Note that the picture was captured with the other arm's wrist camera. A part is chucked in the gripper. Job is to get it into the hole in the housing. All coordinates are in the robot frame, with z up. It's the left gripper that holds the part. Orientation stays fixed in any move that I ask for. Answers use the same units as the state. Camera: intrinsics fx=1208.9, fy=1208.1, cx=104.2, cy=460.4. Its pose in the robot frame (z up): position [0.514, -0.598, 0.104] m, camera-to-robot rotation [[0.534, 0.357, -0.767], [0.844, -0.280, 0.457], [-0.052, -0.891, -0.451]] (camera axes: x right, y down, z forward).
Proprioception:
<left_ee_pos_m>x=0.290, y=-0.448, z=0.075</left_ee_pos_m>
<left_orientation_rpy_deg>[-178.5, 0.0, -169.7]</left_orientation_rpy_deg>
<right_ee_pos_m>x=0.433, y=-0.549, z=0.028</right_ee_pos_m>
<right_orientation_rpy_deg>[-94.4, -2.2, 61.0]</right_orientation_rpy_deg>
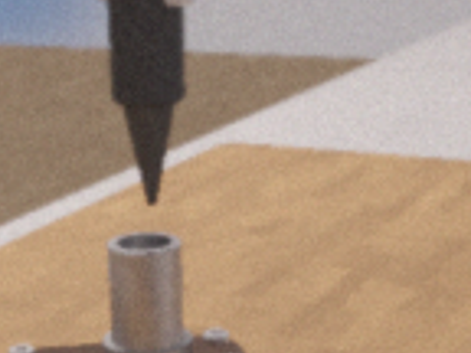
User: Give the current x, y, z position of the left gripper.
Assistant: x=0.290, y=-0.448, z=0.075

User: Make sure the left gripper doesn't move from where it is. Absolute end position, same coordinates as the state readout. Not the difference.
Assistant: x=0.290, y=-0.448, z=0.075
